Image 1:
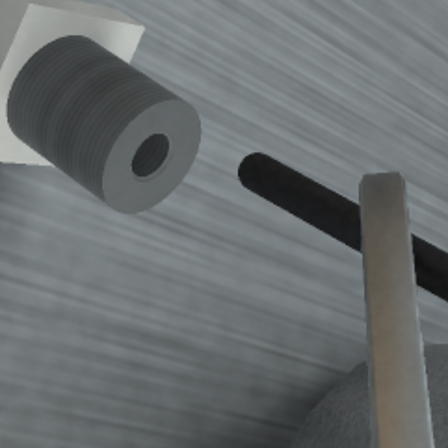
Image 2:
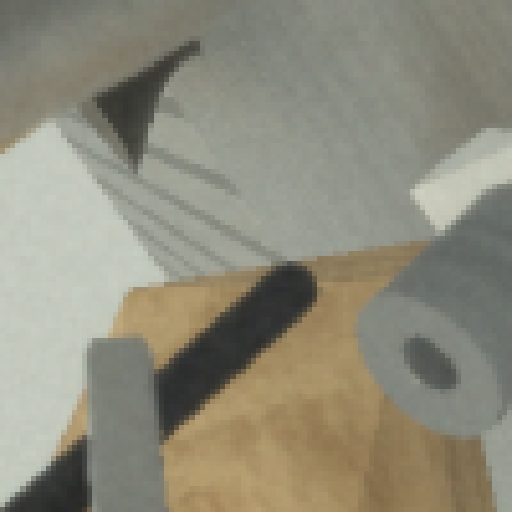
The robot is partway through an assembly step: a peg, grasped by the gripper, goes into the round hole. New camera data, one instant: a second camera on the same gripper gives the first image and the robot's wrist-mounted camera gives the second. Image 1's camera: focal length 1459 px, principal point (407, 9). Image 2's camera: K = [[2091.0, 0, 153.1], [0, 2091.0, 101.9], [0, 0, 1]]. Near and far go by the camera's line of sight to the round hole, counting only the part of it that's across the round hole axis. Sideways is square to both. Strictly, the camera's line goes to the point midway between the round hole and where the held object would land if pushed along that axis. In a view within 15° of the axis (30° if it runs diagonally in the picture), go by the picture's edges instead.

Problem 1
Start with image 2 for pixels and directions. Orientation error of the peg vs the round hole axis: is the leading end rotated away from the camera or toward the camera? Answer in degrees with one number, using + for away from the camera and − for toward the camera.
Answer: -4
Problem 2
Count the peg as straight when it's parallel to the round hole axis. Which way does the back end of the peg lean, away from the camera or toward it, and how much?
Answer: Away from the camera, 4 degrees.
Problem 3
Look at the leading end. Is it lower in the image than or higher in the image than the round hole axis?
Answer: higher
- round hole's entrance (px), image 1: (153, 157)
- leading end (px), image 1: (243, 164)
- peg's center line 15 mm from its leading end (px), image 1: (349, 223)
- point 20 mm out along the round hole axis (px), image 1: (292, 254)
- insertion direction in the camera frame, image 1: [-0.75, -0.41, 0.52]
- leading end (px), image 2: (308, 274)
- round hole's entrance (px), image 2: (426, 367)
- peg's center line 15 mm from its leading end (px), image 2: (172, 395)
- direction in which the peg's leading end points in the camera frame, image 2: [0.68, -0.53, 0.51]
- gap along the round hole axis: 3 mm
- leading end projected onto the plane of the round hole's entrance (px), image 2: (331, 253)
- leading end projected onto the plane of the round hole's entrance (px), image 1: (225, 152)
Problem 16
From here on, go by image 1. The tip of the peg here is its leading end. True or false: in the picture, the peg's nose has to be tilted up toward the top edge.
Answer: True
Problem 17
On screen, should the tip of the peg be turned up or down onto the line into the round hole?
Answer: up
